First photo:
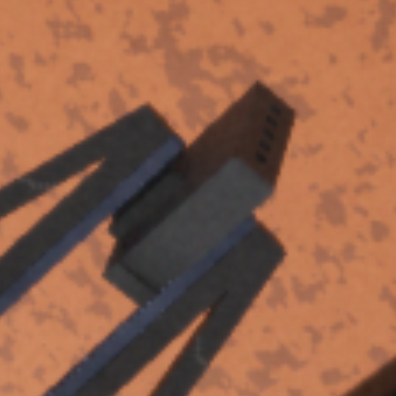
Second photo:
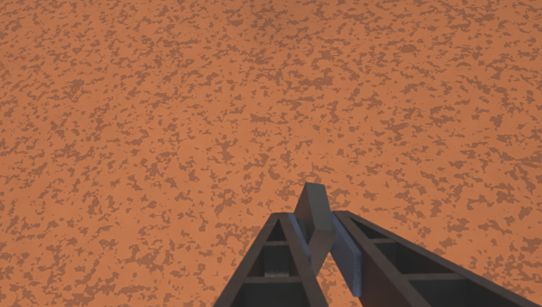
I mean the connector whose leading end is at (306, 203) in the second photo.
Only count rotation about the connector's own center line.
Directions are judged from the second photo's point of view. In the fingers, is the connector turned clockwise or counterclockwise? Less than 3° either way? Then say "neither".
Clockwise
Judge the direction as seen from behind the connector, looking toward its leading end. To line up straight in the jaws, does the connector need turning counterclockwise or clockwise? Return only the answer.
Counterclockwise
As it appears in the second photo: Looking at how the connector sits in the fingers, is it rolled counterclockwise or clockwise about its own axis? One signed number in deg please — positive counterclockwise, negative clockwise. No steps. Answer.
-14
